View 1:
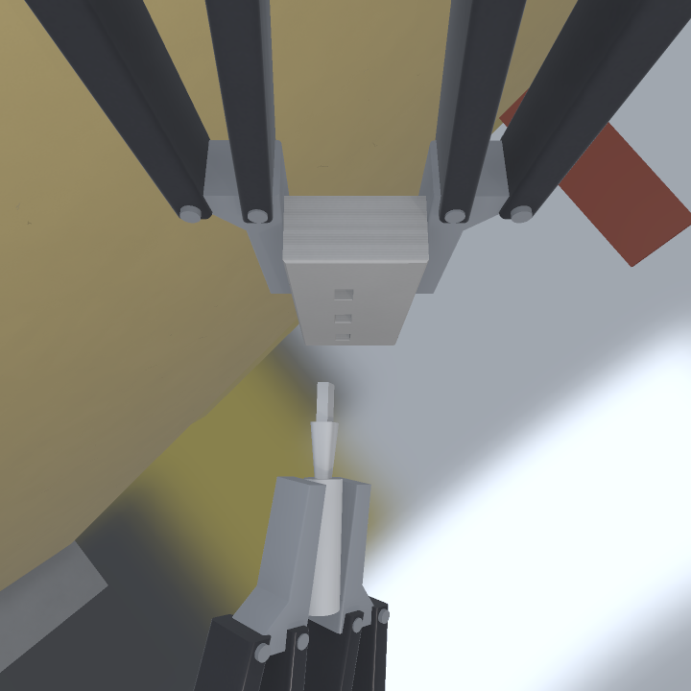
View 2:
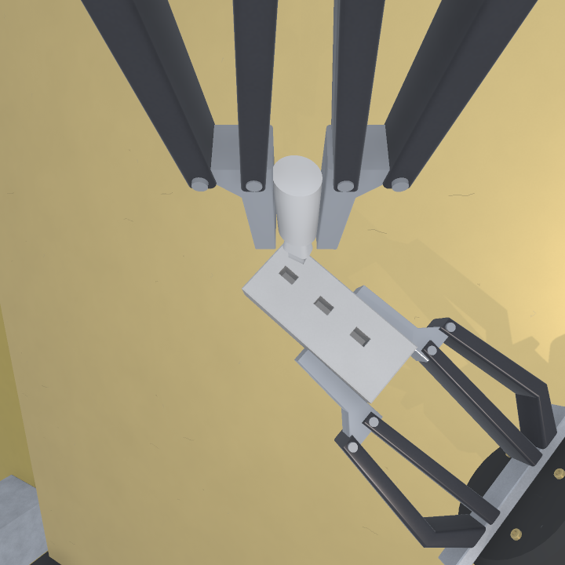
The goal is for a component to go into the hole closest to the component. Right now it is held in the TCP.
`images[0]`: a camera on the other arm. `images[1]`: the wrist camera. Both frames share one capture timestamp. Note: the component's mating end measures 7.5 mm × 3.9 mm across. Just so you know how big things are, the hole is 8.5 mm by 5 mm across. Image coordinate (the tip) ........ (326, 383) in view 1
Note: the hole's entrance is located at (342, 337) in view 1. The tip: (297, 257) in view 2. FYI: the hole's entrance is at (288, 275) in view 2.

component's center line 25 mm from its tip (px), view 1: (323, 457)
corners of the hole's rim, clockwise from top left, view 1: (335, 334), (349, 333), (349, 340), (335, 340)
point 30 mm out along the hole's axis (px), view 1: (343, 422)
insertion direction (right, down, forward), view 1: [0.00, -0.97, 0.24]
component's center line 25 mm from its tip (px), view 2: (297, 236)
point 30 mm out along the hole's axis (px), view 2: (289, 258)
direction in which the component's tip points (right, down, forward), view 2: [0.04, 0.27, 0.96]
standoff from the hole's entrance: 16.6 mm
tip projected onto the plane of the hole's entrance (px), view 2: (296, 266)
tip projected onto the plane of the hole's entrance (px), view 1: (326, 337)
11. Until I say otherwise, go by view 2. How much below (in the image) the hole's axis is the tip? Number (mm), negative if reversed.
-4.2
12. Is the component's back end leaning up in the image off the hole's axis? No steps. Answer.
yes
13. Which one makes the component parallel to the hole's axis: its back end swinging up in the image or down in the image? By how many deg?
4° down
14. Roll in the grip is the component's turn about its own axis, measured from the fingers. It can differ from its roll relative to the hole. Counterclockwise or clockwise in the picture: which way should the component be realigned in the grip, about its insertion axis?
counterclockwise
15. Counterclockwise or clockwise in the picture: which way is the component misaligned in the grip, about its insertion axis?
clockwise
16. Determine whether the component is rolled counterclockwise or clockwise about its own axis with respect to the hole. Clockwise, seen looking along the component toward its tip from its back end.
counterclockwise
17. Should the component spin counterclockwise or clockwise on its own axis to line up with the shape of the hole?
clockwise
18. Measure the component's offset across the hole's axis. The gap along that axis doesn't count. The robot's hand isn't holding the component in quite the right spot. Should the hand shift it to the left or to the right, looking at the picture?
It should shift it to the left.
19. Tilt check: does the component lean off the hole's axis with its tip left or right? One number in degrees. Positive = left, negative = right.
-2
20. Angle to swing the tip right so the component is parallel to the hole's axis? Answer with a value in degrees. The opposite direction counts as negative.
-2
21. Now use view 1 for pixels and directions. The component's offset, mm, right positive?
-5.8 mm
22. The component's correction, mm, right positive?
5.8 mm
